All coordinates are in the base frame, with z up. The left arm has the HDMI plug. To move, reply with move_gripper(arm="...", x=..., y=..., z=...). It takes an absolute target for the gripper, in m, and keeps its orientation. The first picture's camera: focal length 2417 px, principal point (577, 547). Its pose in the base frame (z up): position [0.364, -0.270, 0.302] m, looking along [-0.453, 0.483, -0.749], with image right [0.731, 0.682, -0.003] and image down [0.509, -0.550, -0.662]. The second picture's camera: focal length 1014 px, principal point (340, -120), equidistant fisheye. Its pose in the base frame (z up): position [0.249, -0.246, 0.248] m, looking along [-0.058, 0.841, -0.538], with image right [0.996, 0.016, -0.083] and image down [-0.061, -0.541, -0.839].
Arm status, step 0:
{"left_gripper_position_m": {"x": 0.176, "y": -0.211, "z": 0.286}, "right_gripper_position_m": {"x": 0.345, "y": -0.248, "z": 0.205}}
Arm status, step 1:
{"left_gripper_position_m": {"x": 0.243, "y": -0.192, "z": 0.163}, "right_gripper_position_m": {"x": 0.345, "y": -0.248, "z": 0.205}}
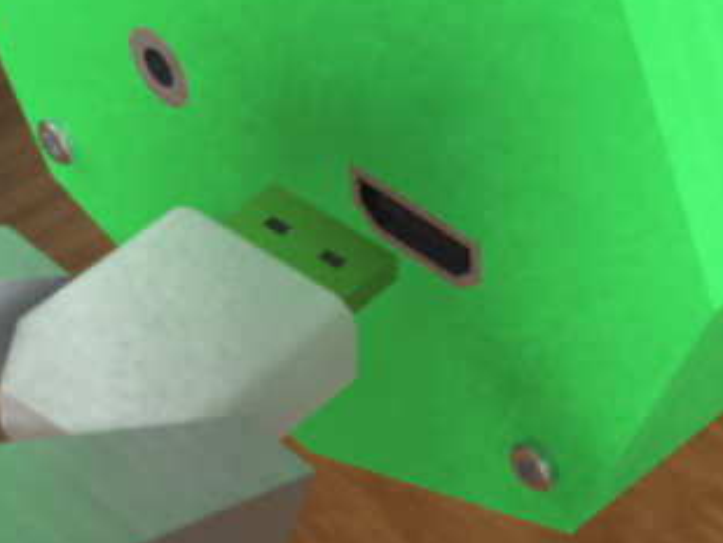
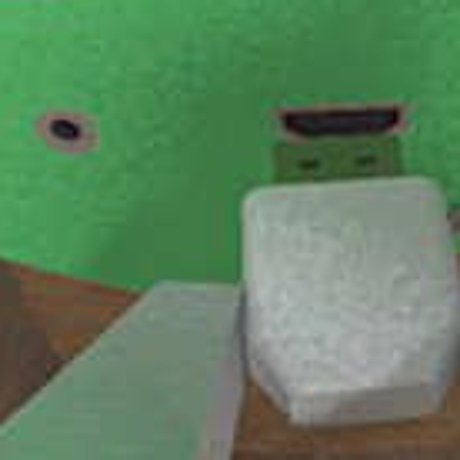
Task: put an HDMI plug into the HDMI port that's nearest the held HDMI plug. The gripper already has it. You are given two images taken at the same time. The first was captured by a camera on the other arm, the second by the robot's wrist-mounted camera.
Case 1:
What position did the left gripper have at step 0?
{"x": 0.176, "y": -0.211, "z": 0.286}

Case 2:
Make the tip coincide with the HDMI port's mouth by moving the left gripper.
move_gripper(arm="left", x=0.243, y=-0.183, z=0.158)
